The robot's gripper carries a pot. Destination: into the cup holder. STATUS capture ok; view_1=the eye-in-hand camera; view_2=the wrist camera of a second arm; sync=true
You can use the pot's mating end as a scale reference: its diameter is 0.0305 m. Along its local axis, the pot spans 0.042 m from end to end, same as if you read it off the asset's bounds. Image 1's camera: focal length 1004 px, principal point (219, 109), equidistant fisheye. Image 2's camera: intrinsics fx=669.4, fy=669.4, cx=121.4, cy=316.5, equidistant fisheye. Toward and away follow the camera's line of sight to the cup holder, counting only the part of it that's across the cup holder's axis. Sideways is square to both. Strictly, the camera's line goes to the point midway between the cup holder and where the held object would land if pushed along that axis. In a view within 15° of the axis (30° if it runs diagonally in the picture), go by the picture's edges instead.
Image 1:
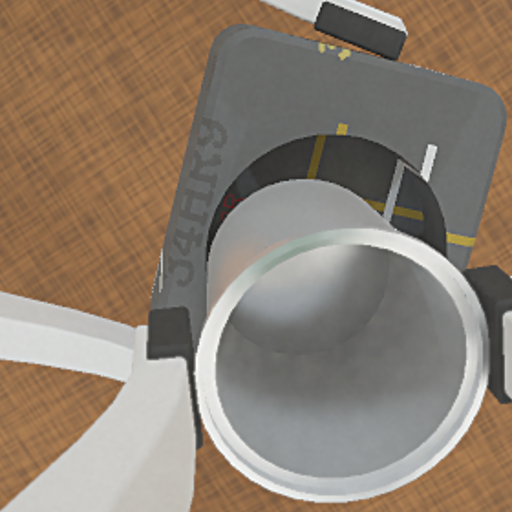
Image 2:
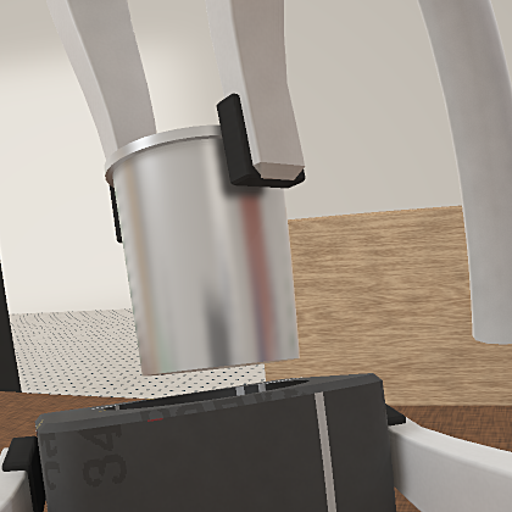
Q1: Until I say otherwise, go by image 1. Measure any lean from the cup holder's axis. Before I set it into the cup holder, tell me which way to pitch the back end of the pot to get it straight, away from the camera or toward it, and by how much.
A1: Toward the camera by 2°
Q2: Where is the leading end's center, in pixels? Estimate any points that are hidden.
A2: (301, 271)
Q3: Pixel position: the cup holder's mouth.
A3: (328, 256)
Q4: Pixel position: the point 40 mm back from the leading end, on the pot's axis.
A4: (343, 367)
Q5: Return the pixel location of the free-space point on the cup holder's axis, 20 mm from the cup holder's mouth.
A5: (349, 289)
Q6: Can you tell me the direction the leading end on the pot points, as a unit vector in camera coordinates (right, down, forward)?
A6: [-0.05, -0.15, 0.99]
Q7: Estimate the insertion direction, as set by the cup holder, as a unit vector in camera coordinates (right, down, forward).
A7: [-0.05, -0.11, 0.99]
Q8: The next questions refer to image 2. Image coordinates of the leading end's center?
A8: (220, 367)
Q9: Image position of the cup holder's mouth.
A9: (206, 395)
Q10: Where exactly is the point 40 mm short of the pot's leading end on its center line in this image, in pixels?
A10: (196, 168)
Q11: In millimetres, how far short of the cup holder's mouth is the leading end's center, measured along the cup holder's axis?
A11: 5.0 mm
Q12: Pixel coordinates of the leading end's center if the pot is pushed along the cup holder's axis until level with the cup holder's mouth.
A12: (224, 393)
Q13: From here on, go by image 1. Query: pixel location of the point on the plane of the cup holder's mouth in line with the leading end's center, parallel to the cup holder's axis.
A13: (297, 263)
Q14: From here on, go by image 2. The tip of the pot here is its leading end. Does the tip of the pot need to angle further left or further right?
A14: Further right
